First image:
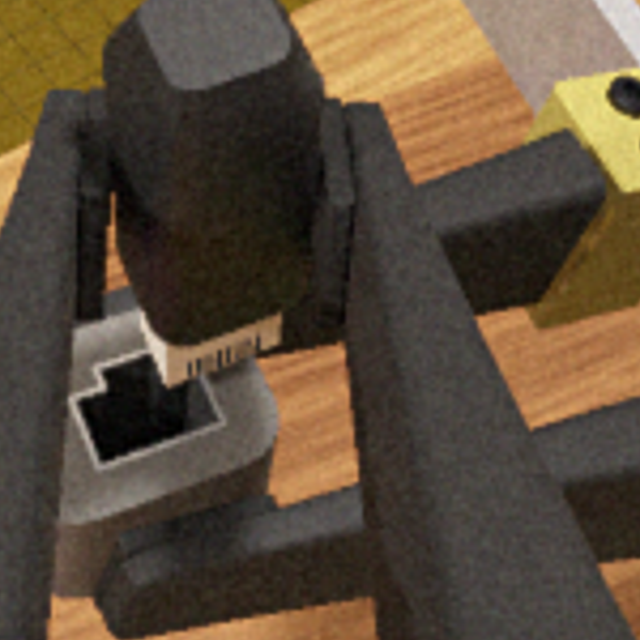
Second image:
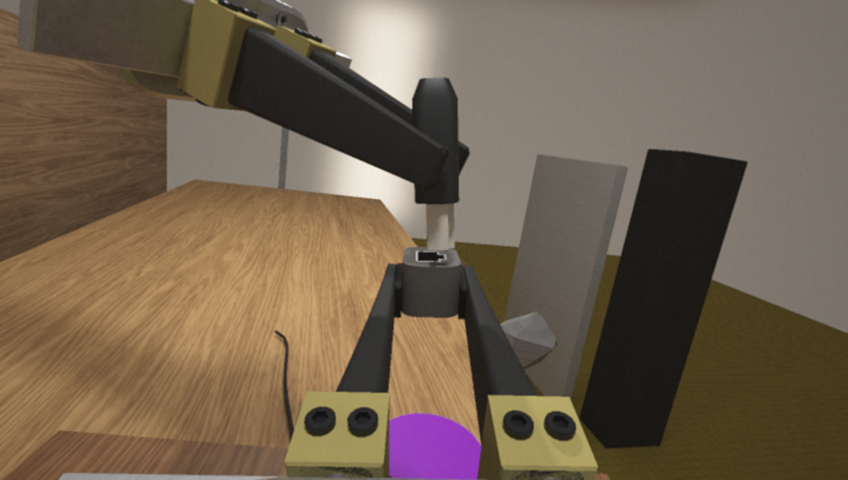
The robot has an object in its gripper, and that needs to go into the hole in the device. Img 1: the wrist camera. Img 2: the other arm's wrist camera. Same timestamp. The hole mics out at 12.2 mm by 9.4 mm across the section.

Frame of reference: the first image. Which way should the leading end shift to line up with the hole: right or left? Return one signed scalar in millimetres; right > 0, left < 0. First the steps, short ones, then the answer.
Leading end at (210, 337), hole at (147, 411)
Gap along the axis ≈ 4.9 mm
Pushed straight in, it lands at (207, 362)
Its miss has a component of 55.7 px right
Scale that way ≈ 10.25 px/mm
Offset = 55.7 / 10.25 = 5.4 mm
Answer: -5.4
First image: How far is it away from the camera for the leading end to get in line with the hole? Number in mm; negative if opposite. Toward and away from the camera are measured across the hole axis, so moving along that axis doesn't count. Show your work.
The first image: leading end at (210, 337), hole at (147, 411)
The second image: leading end at (437, 248), hole at (427, 256)
Let g be the gap along the axis, d the offset away from the first image's camera, and s the offset to the right in the first image
s ≈ 5.4 mm
In the first image it looks 7.3 mm out along the axis: 0.46 g + 0.89 d - 0.03 s = 7.3
In the second image it looks 2.9 mm out along the axis: 0.97 g - 0.11 d - 0.24 s = 2.9
Solving: g = 5.0 mm, d = 5.8 mm
Answer: -5.8
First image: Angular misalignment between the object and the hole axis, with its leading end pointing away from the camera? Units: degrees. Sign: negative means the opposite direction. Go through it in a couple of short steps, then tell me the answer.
If it were straight, the object would be seen about 30° from end-on
It's seen about 25° from end-on
Its rear end leans 30 - 25 = 5° closer to the camera, so its leading end points farther from the camera
Answer: 5
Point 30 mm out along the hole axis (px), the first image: (157, 241)
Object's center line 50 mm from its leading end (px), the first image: (214, 47)
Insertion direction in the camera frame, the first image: [-0.06, 0.66, 0.75]
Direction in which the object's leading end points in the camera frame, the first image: [-0.01, 0.60, 0.80]
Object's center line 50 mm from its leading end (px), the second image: (434, 89)
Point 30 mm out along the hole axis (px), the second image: (431, 169)
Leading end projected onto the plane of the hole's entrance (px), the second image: (436, 262)
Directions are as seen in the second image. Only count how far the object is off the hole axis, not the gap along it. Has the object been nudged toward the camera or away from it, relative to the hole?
Toward it
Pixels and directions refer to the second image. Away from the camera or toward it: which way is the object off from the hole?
toward
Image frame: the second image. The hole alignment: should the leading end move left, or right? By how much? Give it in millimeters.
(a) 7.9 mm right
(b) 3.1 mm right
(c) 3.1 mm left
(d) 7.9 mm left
c
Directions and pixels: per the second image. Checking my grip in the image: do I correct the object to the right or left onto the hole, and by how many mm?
Left, 3.1 mm
